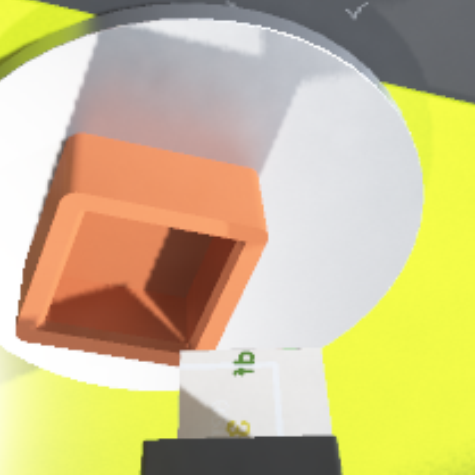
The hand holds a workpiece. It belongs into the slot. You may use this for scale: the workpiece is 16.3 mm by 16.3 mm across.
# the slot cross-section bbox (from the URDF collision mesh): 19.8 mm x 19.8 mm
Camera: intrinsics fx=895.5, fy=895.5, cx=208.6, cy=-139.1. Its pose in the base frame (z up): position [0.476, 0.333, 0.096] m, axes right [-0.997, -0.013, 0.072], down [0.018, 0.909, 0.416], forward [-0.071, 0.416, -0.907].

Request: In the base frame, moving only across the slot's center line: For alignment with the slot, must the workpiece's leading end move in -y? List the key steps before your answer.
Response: Move right ≈ -13.0 mm, along [-1.00, -0.05, 0.00]
Move away from the camera ≈ -5.9 mm, along [-0.05, 1.00, 0.00]
y: -13.0 × -0.05 + -5.9 × 1.0 = -5.2 mm
Answer: yes

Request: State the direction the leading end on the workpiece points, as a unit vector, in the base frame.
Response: [-0.07, 0.03, -1.00]

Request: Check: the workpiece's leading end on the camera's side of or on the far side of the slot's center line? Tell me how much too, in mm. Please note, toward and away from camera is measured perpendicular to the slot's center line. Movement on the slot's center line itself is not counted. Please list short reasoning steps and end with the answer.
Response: Leading end at x=251, y=394, slot at x=139, y=286
Gap along the axis ≈ 11.7 mm
Pushed straight in, it lands at x=241, y=309
Its miss has a component of 32.0 px away from the camera
Scale that way ≈ 5.42 px/mm
Offset = 32.0 / 5.42 = 5.9 mm
Answer: far side, 5.9 mm

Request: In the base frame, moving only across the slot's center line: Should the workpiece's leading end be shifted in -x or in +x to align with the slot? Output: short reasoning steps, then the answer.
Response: Move right ≈ -13.0 mm, along [-1.00, -0.05, 0.00]
Move away from the camera ≈ -5.9 mm, along [-0.05, 1.00, 0.00]
x: -13.0 × -1.0 + -5.9 × -0.05 = 13.3 mm
Answer: +x

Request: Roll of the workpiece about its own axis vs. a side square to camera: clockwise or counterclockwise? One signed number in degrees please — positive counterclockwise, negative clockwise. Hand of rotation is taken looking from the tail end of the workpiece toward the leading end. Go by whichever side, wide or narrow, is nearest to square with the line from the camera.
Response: -1

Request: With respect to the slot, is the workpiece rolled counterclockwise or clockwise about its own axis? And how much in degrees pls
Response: counterclockwise, 21°

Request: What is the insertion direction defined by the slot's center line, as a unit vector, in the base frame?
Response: [0.00, 0.00, -1.00]

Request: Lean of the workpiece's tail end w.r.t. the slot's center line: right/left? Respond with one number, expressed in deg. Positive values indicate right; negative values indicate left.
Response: -4

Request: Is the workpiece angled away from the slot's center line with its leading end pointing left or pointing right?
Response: right

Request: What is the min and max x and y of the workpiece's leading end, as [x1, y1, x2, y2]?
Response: [180, 344, 320, 442]

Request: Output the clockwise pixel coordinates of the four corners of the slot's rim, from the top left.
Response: x=84, y=216, x=237, y=245, x=188, y=350, x=43, y=326

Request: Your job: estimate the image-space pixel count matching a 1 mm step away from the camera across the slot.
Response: 5.6

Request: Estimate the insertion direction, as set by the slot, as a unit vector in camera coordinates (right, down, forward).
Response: [-0.07, -0.42, 0.91]

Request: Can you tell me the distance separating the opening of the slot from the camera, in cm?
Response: 12.7 cm

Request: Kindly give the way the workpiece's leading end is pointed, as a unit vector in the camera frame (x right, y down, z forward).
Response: [0.00, -0.39, 0.92]
